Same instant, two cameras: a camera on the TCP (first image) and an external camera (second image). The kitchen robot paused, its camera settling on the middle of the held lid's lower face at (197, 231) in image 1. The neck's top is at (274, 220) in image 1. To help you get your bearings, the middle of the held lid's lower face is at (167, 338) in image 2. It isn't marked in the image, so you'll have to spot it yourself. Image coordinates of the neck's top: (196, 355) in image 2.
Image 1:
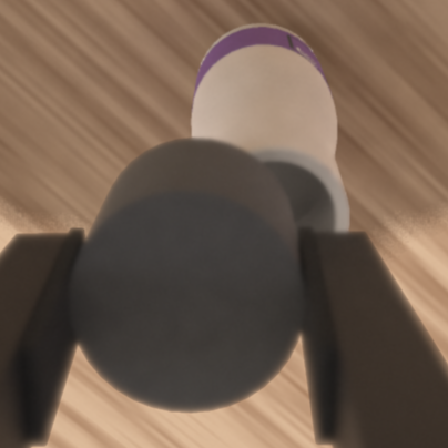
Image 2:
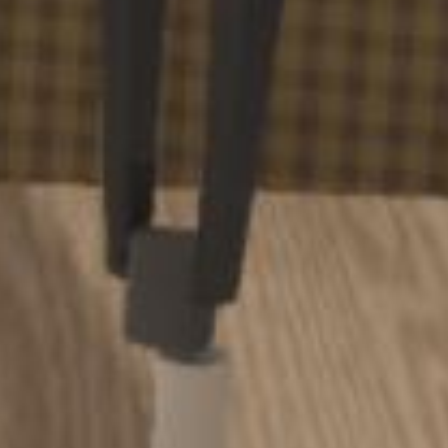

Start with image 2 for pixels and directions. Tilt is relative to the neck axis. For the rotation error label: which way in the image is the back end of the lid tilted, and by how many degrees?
Right, 2°
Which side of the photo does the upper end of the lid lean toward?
The right.
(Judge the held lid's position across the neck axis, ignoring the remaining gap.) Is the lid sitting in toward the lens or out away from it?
out
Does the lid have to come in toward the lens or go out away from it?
in
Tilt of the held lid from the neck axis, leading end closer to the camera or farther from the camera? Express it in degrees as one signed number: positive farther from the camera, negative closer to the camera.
-3
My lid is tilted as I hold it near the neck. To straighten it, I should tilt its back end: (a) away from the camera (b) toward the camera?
b
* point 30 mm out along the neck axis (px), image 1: (287, 342)
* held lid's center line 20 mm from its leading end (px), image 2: (176, 248)
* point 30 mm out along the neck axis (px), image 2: (204, 221)
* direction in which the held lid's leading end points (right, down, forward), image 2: [-0.10, 0.99, 0.12]
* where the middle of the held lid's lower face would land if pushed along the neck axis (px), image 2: (167, 346)
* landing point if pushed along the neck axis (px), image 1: (198, 225)
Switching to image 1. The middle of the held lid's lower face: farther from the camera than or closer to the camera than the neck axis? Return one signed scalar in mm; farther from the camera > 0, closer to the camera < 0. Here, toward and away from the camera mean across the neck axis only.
0.6
